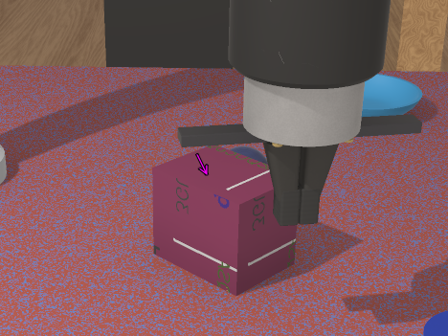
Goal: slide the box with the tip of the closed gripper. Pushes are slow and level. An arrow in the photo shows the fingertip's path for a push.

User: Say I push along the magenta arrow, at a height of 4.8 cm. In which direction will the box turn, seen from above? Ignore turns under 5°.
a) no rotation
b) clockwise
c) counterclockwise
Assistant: a
